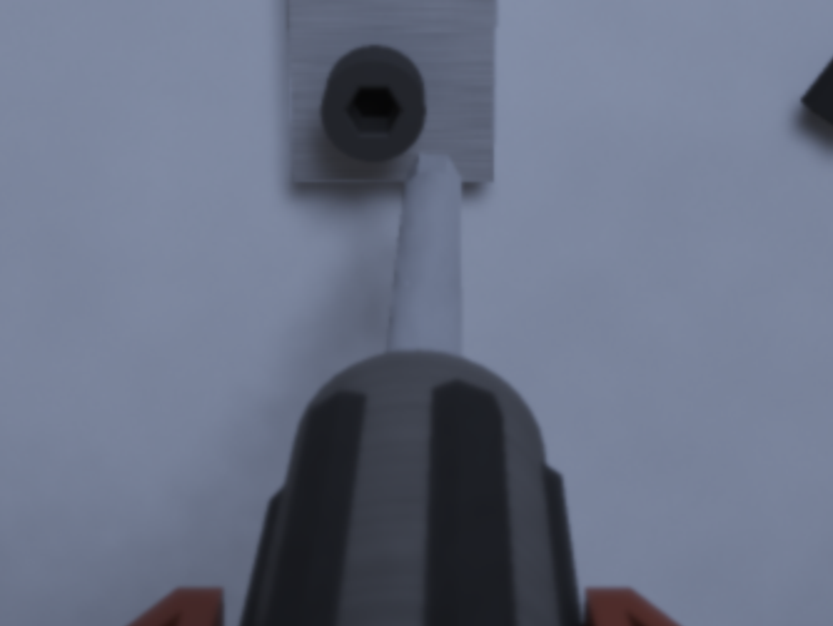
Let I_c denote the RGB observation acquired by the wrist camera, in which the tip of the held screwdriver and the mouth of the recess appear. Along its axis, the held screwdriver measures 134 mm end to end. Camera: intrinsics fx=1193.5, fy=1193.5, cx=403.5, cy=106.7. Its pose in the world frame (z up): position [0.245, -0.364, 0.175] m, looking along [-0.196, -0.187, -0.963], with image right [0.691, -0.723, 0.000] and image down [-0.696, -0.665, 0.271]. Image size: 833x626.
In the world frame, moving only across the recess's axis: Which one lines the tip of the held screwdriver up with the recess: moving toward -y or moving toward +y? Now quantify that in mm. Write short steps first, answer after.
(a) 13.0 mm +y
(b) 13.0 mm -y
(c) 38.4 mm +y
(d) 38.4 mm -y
Move to the right ≈ -10.3 mm, along [0.69, -0.73, 0.00]
Move away from the viewer ≈ -8.0 mm, along [-0.73, -0.69, 0.00]
y: -10.3 × -0.73 + -8.0 × -0.69 = 13.0 mm
=> a
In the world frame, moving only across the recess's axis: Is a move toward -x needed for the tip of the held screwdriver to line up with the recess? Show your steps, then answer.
Move to the right ≈ -10.3 mm, along [0.69, -0.73, 0.00]
Move away from the viewer ≈ -8.0 mm, along [-0.73, -0.69, 0.00]
x: -10.3 × 0.69 + -8.0 × -0.73 = -1.3 mm
=> yes
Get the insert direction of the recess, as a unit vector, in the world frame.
[0.00, 0.00, -1.00]
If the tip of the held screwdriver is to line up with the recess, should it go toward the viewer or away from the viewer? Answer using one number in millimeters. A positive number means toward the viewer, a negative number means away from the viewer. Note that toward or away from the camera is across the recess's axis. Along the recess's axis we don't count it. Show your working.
Tip at (433, 175), recess at (373, 111)
Gap along the axis ≈ 10.8 mm
Pushed straight in, it lands at (431, 155)
Its miss has a component of 43.4 px away from the viewer
Scale that way ≈ 5.41 px/mm
Offset = 43.4 / 5.41 = 8.0 mm
=> 8.0
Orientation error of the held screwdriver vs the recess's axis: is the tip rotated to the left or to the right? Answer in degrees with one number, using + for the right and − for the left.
2
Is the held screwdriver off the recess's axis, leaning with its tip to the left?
no
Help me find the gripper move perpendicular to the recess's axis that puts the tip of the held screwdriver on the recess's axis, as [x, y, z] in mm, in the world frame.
[-1.3, 13.0, 0.0]
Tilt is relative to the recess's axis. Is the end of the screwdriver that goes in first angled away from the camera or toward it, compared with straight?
toward
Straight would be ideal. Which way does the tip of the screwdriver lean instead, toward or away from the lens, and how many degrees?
Toward the lens, 2°
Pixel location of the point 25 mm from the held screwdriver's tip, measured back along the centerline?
(430, 236)
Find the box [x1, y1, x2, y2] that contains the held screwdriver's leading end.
[410, 155, 455, 194]
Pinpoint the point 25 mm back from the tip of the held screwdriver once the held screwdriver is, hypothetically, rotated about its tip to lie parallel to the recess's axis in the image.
(437, 230)
